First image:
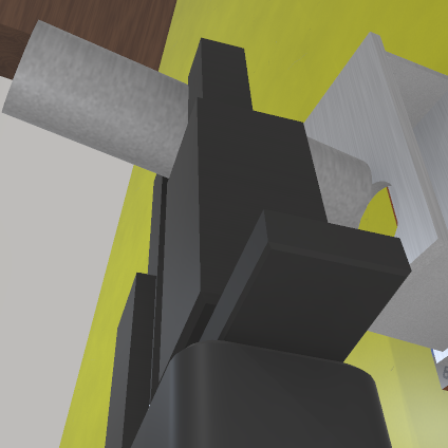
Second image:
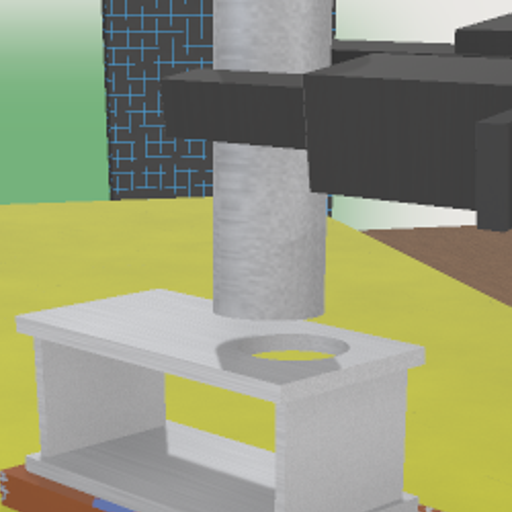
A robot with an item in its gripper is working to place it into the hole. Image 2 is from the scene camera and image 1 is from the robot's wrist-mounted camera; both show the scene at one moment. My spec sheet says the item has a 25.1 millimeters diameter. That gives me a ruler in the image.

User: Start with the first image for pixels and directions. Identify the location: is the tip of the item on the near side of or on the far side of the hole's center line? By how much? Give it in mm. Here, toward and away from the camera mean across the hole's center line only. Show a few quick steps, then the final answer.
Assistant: The first image: tip at [344, 200], hole at [370, 224]
The second image: tip at [268, 311], hole at [293, 346]
Let g be the gap along the axis, d the offset away from the first image's camera, and s the offset downward in the first image
s ≈ -4.1 mm
In the first image it looks 8.9 mm out along the axis: 0.86 g + 0.52 d + 0.01 s = 8.9
In the second image it looks -5.7 mm across the axis (right is positive): -1.0 d - 0.05 s = -5.7
Solving: g = 6.8 mm, d = 5.9 mm
Final answer: far side, 5.9 mm
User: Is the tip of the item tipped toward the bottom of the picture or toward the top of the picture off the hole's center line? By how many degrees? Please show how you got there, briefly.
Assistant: Tip at [344, 200]
50 mm back along its center line: [187, 135]
If it were straight, that would be at [183, 147]
The difference has a component of 12.3 px toward the top of the picture
At about 3.72 px/mm, that's 12.3 / 3.72 = 3.3 mm
Its back end leans asin(3.3 / 50) = 4° that way, so its tip points toward the bottom of the picture
Final answer: down, 4°
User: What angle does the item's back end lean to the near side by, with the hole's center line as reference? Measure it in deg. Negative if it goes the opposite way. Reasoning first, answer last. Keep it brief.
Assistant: Tip at [344, 200]
50 mm back along its center line: [187, 135]
If it were straight, that would be at [183, 147]
The difference has a component of 0.4 px to the near side
At about 0.86 px/mm, that's 0.4 / 0.86 = 0.5 mm
Its back end leans asin(0.5 / 50) = 1° that way, so its tip points to the far side
Final answer: 1
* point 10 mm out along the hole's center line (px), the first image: [339, 214]
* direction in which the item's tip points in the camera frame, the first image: [0.90, 0.36, 0.23]
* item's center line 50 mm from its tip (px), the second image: [271, 76]
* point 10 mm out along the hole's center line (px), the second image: [294, 302]
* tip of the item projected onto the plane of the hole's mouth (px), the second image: [268, 341]
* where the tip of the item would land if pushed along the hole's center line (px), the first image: [364, 207]
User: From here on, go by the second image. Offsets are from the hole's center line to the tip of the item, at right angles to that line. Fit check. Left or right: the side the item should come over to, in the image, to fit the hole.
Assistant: Right
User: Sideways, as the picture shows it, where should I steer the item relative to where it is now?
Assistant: Further right
